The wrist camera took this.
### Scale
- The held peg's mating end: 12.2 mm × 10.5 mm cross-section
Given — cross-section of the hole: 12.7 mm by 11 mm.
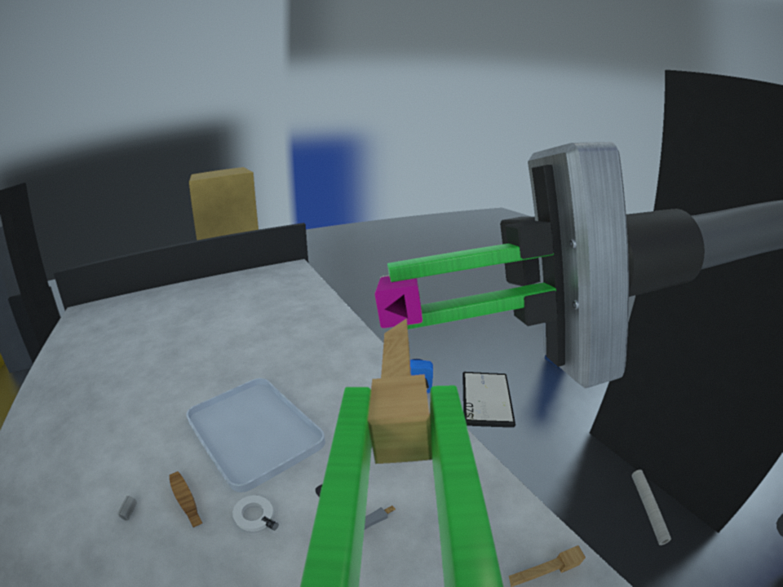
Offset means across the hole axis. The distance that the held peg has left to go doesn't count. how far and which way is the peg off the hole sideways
1 mm right
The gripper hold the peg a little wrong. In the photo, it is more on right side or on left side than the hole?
Right side
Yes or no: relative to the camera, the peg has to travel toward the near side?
Yes
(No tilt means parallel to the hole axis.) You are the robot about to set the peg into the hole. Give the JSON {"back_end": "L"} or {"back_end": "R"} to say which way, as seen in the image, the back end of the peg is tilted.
{"back_end": "R"}
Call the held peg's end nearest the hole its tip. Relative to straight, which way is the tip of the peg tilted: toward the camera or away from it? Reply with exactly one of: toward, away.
toward
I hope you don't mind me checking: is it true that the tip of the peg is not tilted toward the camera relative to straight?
No
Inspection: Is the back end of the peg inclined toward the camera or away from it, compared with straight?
The back end is inclined 4° away from the camera.
